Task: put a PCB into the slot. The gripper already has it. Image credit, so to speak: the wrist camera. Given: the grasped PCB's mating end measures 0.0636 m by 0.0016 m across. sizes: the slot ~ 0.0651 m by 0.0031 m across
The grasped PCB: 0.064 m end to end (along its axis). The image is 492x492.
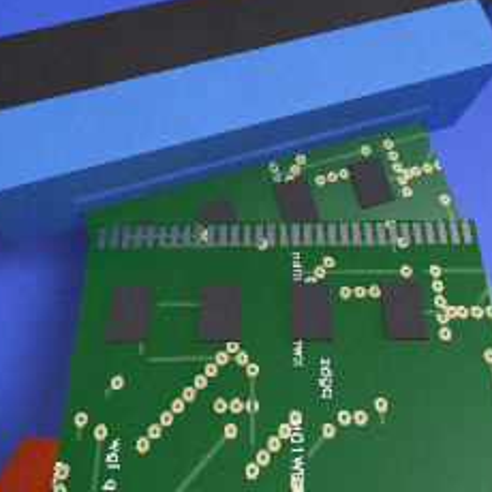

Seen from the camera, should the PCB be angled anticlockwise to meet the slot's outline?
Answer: No

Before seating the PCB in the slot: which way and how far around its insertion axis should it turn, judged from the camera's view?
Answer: clockwise 3°

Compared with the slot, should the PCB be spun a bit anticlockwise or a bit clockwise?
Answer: clockwise

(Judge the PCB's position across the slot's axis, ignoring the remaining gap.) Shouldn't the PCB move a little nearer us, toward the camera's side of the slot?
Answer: Yes

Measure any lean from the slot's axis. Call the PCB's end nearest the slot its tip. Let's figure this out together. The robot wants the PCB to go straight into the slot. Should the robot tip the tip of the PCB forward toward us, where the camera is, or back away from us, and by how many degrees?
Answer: Forward toward us, 11 degrees.

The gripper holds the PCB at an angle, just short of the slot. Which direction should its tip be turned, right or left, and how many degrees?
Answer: Left, 15 degrees
